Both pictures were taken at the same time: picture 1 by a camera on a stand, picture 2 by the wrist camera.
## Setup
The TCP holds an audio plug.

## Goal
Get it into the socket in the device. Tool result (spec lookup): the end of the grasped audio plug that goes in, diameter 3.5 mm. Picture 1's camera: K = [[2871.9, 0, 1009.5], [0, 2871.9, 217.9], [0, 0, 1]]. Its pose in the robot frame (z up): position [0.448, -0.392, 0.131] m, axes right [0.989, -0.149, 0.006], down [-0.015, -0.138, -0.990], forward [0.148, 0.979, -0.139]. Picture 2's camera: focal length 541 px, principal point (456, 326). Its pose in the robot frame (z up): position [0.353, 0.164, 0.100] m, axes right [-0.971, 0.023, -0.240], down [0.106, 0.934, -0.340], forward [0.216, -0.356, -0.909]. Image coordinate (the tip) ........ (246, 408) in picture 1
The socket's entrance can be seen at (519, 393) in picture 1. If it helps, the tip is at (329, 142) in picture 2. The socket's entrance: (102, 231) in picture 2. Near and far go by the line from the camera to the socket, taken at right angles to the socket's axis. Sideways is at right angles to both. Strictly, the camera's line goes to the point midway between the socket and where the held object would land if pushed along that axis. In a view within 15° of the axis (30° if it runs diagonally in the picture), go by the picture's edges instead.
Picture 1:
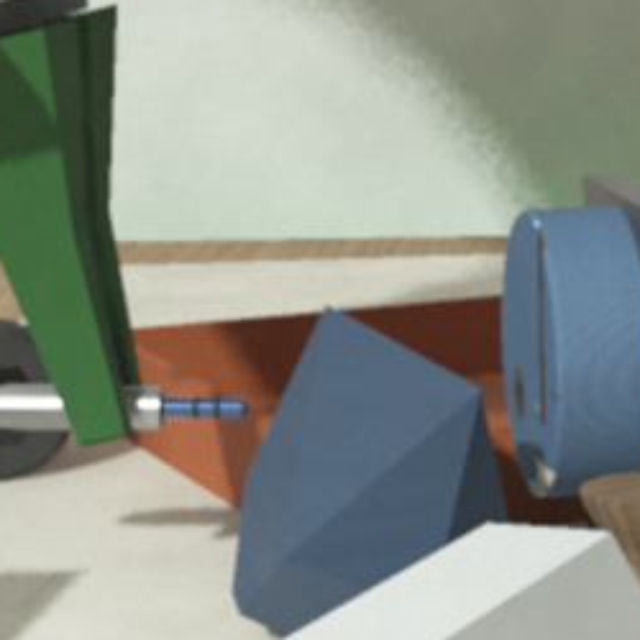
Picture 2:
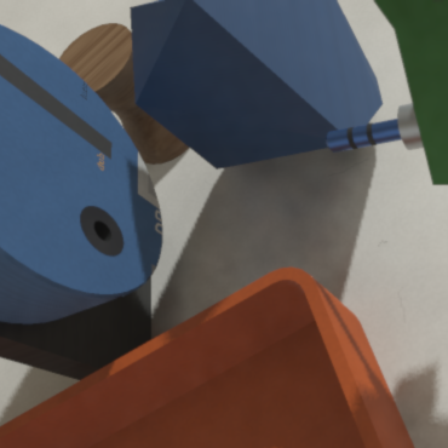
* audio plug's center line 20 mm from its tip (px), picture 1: (125, 407)
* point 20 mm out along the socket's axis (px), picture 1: (404, 400)
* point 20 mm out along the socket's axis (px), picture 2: (197, 195)
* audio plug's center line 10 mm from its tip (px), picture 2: (382, 132)
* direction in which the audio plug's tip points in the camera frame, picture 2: [-0.96, 0.09, 0.25]
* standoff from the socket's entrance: 47 mm
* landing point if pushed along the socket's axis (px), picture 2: (100, 229)
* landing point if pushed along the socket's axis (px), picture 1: (519, 390)
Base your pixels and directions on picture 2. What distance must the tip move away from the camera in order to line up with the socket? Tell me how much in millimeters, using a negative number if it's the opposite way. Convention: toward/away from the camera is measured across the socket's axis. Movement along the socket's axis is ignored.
0
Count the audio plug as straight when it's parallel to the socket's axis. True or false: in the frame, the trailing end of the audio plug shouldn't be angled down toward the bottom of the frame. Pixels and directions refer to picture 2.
True
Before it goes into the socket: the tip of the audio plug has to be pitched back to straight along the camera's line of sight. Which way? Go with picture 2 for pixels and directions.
Toward the lens
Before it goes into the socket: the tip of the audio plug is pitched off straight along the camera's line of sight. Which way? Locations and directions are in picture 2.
Away from the lens
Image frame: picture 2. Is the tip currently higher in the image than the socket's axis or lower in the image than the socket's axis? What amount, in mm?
0 mm
